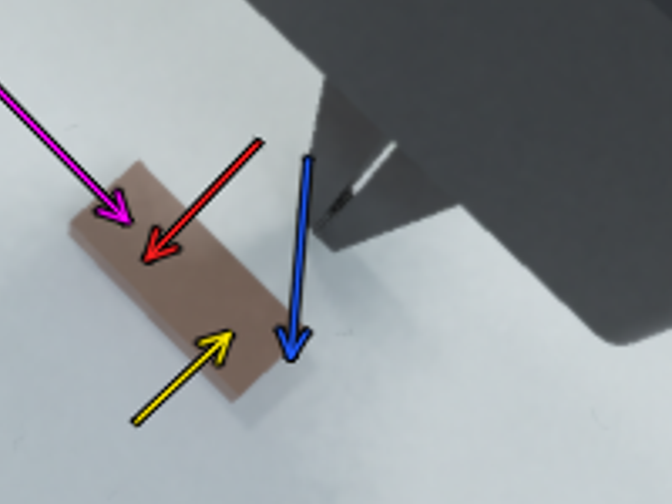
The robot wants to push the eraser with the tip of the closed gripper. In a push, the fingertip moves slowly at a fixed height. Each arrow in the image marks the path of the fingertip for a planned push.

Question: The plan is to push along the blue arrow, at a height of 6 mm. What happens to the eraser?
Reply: It slides, and turns clockwise by about 15° (seen from above).
